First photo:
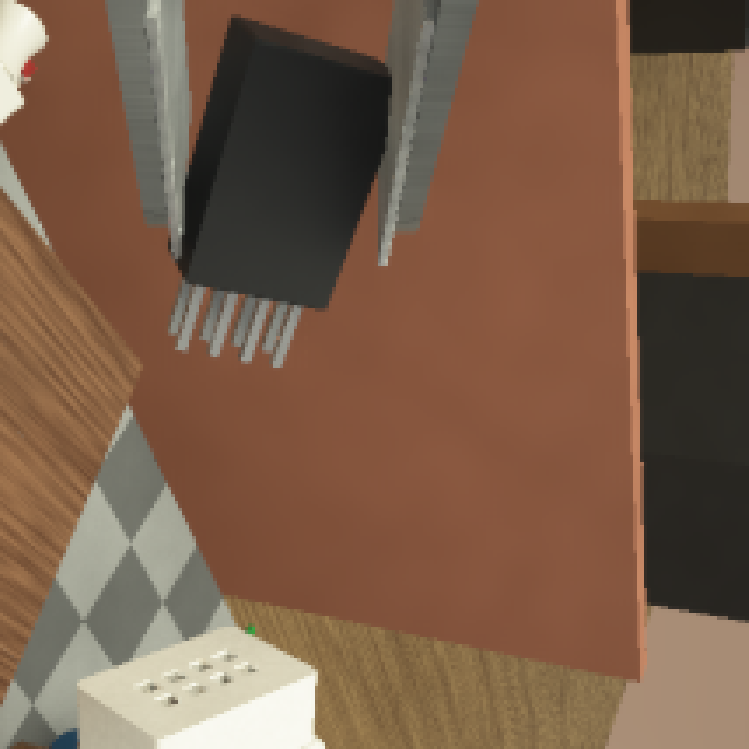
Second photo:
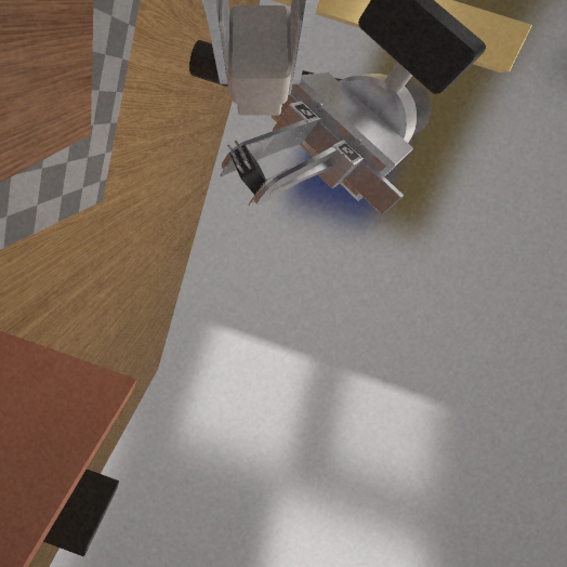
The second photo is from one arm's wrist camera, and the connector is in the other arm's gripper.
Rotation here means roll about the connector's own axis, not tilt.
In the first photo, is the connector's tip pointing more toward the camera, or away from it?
Away
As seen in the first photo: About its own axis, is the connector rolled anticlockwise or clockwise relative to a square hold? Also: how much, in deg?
Anticlockwise, 18°
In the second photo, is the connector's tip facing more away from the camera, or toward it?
Toward
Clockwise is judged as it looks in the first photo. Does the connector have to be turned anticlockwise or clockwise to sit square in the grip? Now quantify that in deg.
Clockwise, 18°
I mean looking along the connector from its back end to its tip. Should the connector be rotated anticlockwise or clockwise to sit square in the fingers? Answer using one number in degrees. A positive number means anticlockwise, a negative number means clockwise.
-18
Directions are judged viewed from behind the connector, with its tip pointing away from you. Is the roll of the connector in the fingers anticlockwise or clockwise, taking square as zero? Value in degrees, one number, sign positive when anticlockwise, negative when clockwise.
18
